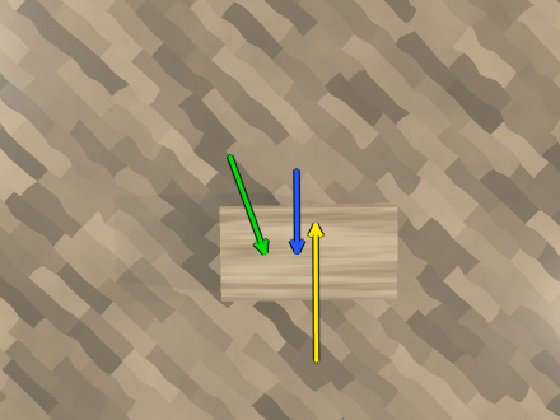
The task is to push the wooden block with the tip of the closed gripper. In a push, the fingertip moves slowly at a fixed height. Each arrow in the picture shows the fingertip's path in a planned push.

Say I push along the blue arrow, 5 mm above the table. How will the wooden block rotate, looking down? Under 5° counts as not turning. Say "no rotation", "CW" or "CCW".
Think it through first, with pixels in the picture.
The push goes from [296, 170] to [297, 251].
In the picture, it goes mostly down.
The center of mass is at [301, 253]. Projected to the push's height, it's at [296, 253].
The push's line passes through the center of mass.
Pushing down, through the center of mass, slides it with almost no turn.
Answer: no rotation
